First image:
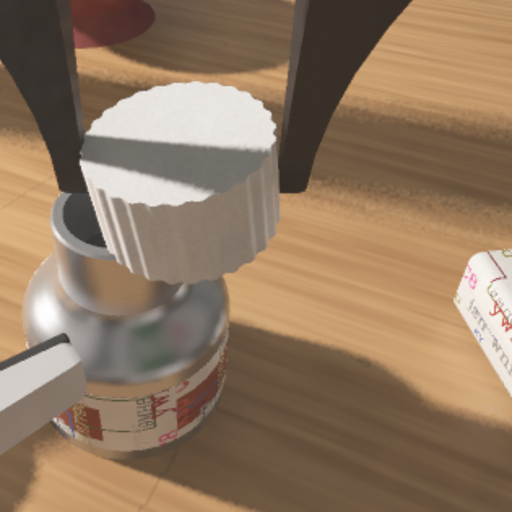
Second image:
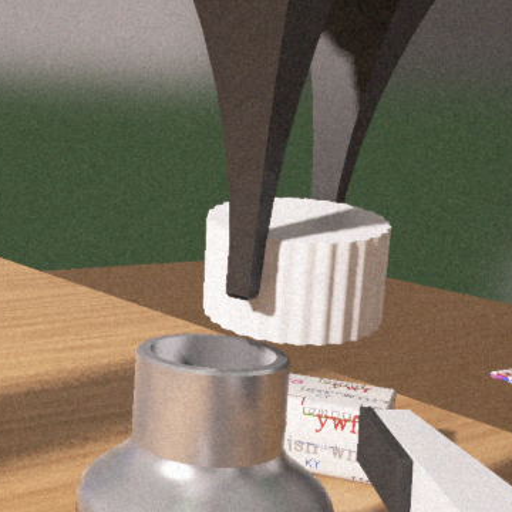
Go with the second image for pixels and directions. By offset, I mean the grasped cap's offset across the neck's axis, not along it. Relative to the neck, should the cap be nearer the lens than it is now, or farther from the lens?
Nearer

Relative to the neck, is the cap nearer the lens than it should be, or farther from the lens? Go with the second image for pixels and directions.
Farther

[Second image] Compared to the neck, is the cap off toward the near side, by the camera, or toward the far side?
Toward the far side, 10 mm.

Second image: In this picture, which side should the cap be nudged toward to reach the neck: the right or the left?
It should be nudged toward the left.

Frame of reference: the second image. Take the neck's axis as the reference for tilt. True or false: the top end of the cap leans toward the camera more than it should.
True

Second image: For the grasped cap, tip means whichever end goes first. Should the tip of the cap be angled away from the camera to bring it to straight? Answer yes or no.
no
